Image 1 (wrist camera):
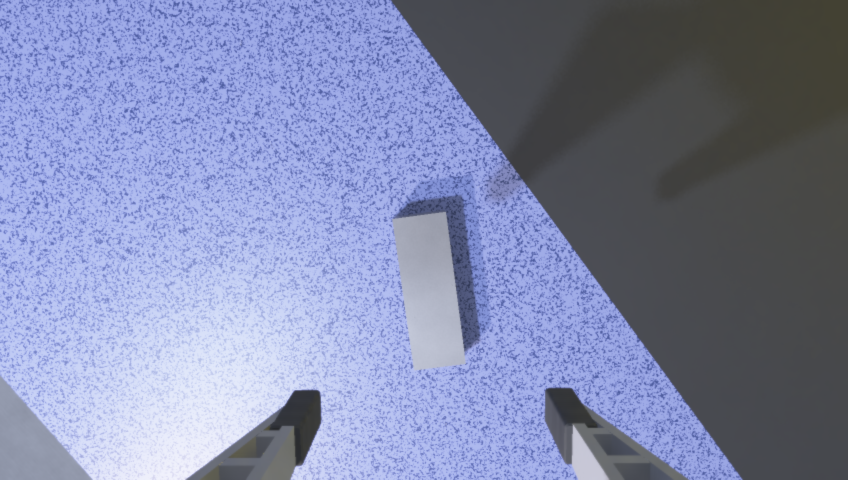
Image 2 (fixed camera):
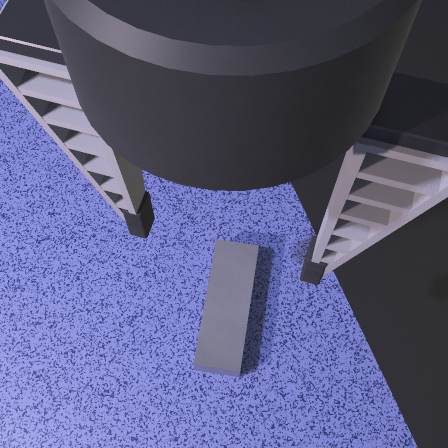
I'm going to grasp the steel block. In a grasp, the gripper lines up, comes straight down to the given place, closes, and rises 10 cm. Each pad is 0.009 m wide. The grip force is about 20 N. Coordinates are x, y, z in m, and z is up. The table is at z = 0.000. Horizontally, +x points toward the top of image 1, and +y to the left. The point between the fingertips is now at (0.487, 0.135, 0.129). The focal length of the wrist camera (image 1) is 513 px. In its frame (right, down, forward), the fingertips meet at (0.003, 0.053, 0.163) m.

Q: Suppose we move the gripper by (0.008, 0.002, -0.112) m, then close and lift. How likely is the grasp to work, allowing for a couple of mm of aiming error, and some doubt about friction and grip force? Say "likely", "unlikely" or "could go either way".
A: could go either way

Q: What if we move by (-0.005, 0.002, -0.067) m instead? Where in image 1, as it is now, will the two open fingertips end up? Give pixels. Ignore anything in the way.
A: (349, 351) and (507, 350)

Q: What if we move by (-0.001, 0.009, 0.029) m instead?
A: (266, 460) and (535, 458)

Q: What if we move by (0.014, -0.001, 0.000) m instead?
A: (322, 363) and (547, 361)

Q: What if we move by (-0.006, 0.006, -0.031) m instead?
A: (323, 386) and (510, 384)

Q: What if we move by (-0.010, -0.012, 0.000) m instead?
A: (360, 436) and (582, 434)

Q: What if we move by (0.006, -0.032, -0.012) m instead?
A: (422, 374) and (631, 372)

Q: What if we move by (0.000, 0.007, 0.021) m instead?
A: (280, 439) and (534, 437)

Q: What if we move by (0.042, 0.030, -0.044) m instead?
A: (266, 256) and (446, 254)
